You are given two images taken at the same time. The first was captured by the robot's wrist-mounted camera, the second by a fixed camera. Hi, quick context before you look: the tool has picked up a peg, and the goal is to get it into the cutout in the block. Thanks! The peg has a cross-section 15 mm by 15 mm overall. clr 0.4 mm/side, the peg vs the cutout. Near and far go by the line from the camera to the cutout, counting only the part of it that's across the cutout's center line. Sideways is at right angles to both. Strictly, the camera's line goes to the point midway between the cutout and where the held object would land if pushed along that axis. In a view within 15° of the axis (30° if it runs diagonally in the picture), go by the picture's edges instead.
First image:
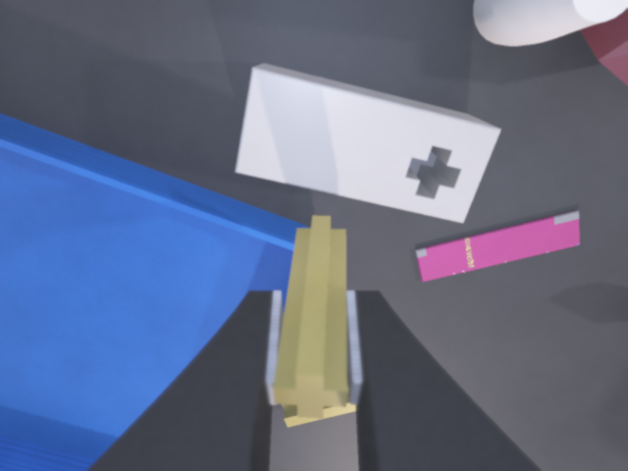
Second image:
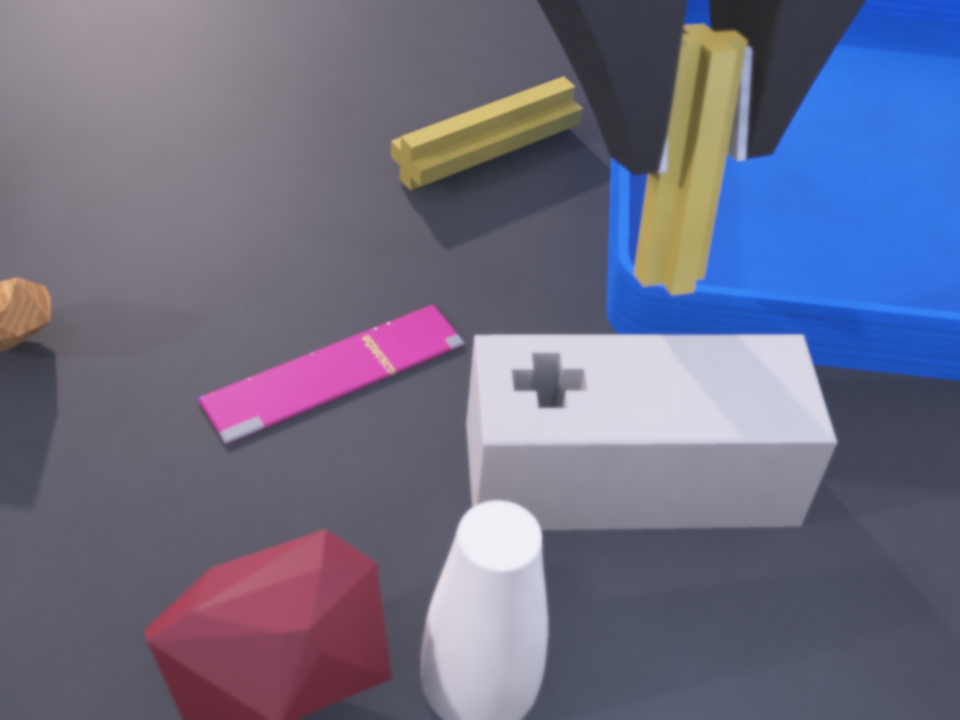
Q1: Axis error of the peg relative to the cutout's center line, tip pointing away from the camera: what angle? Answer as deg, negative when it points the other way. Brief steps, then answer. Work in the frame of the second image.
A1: If it were straight, the peg would be seen about 47° from end-on
It's seen about 60° from end-on
Its rear end leans 60 - 47 = 13° further from the camera, so its tip points nearer to the camera
Answer: -13
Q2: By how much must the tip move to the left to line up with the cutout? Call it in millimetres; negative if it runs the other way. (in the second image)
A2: 20.9
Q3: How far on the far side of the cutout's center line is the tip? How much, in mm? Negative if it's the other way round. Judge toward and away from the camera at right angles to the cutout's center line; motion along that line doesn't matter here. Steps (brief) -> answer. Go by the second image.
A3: The second image: tip at (668, 276), cutout at (549, 379)
The first image: tip at (321, 235), cutout at (433, 173)
Let g be the gap along the axis, d the offset away from the second image's camera, and s the offset to the right in the second image
s ≈ 20.9 mm
In the second image it looks 27.1 mm out along the axis: 0.67 g + 0.74 d - 0.04 s = 27.1
In the first image it looks -36.9 mm across the axis (right is positive): -0.96 d - 0.27 s = -36.9
Solving: g = 5.7 mm, d = 32.6 mm
Answer: 32.6
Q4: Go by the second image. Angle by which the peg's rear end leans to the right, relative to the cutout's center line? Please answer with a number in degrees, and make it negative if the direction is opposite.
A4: -3
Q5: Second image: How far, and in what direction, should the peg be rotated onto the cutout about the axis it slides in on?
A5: 13 degrees clockwise
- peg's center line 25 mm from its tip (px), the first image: (317, 292)
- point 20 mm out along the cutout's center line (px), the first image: (452, 194)
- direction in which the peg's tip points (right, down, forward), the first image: [0.06, -0.59, 0.80]
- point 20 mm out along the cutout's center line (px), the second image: (560, 314)
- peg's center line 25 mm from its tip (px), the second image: (685, 176)
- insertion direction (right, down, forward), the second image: [-0.07, 0.67, 0.74]
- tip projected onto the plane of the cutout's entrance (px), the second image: (664, 295)
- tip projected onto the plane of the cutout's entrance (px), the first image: (321, 228)
